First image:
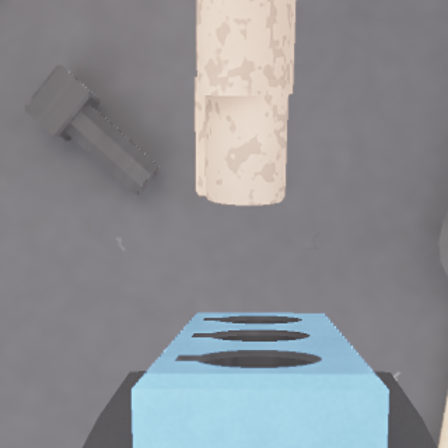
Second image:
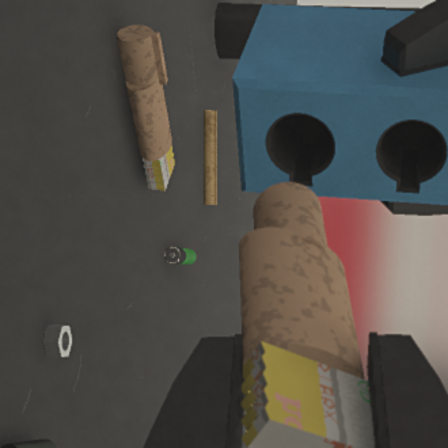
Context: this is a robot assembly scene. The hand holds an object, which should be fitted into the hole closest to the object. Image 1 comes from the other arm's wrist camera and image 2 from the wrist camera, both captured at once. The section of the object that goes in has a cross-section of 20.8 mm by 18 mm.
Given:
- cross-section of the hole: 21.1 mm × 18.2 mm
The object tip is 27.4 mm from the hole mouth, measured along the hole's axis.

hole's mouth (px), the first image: [259, 319]
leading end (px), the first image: [245, 198]
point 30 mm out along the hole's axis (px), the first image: [259, 186]
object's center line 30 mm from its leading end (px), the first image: [247, 54]
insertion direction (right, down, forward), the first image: [0.00, 0.98, 0.20]
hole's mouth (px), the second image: [300, 146]
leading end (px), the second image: [287, 210]
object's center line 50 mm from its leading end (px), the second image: [301, 336]
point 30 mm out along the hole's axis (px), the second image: [285, 205]
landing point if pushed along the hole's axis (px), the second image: [300, 156]
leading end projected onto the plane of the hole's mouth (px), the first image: [245, 319]
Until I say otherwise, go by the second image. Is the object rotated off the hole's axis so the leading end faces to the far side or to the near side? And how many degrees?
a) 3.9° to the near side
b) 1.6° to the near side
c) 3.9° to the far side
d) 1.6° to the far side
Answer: c
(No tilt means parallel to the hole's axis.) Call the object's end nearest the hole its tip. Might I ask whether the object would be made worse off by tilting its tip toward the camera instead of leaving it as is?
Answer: No
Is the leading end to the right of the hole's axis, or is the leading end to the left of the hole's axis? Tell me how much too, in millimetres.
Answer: right, 1 mm
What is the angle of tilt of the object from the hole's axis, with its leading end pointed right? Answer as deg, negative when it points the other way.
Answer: -11.3
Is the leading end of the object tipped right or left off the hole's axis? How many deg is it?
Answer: left, 11.3°
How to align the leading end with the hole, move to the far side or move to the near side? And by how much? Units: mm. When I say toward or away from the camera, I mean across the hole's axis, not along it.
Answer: near side, 3 mm
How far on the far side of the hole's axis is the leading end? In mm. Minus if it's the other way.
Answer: 3
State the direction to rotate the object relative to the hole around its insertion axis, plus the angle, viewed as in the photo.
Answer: counterclockwise, 30.9°
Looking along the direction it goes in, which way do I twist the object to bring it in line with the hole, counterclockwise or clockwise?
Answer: Twist it 30.9° counterclockwise.
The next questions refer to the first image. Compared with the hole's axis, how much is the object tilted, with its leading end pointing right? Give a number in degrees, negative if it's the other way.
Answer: -0.9
